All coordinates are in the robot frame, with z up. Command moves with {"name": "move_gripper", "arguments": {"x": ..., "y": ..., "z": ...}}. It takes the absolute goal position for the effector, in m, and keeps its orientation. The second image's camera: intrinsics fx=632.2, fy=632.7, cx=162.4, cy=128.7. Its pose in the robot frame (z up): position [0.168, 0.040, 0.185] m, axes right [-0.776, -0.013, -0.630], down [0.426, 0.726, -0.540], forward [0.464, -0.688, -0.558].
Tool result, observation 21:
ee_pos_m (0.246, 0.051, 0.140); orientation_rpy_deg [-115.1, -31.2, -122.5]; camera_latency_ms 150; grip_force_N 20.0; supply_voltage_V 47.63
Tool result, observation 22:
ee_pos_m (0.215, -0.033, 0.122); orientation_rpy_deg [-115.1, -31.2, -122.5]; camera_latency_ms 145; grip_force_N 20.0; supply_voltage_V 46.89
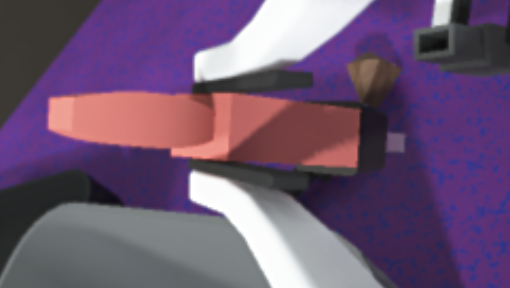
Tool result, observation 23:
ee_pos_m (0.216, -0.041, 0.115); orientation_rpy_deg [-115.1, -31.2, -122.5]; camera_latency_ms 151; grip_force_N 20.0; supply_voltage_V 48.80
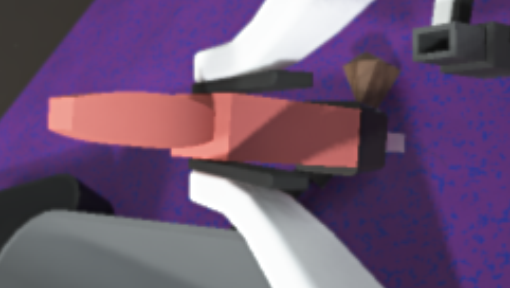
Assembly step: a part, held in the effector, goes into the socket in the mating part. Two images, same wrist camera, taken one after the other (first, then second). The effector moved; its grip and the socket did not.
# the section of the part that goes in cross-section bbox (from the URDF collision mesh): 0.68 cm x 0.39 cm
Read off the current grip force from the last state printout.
20.0 N
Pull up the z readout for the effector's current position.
0.115 m
